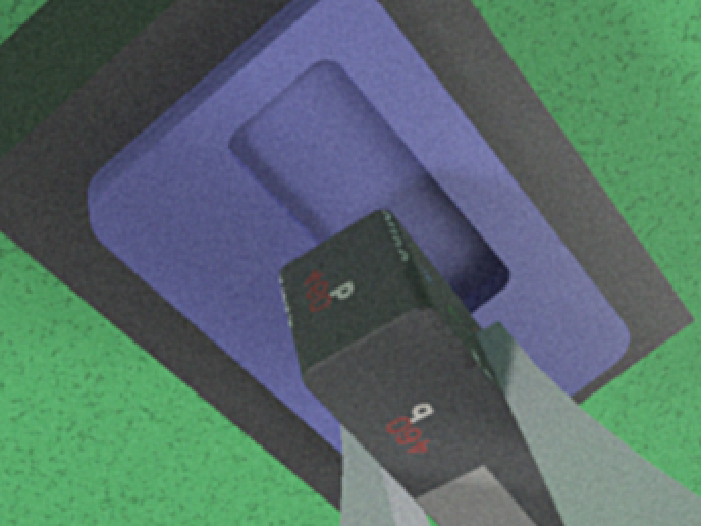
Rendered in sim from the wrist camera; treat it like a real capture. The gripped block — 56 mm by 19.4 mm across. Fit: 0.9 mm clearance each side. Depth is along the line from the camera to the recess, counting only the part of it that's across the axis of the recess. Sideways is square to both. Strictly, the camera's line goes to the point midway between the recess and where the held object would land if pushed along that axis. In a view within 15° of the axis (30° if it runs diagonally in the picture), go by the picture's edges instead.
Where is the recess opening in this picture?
(379, 216)

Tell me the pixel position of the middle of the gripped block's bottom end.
(421, 349)

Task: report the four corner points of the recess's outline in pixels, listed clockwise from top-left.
(219, 144), (328, 50), (517, 278), (421, 352)

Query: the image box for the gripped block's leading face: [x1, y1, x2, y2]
[272, 202, 552, 469]

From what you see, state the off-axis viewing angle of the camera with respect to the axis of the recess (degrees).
36

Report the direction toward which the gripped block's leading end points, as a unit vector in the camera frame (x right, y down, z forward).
[-0.04, -0.52, 0.86]

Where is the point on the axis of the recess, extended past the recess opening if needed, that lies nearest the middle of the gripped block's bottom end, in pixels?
(412, 259)

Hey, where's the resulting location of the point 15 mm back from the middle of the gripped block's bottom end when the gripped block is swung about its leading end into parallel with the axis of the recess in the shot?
(464, 413)

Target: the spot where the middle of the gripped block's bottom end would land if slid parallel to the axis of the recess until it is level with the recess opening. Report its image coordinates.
(389, 301)

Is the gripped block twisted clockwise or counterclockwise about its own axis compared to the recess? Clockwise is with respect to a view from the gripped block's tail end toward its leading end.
Clockwise

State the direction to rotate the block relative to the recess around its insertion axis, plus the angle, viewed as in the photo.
counterclockwise, 3°

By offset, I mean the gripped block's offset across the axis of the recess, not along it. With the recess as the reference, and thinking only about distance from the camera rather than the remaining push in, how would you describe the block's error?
Further from the camera than the target

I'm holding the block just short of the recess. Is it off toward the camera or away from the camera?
It's off away from the camera.

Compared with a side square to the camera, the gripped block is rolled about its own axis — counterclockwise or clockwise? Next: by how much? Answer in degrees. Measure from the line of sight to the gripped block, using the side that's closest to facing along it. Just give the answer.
14 degrees counterclockwise

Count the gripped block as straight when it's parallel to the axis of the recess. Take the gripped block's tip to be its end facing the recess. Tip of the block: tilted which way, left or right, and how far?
9° to the right

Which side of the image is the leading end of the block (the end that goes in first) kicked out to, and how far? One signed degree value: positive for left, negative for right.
-9°
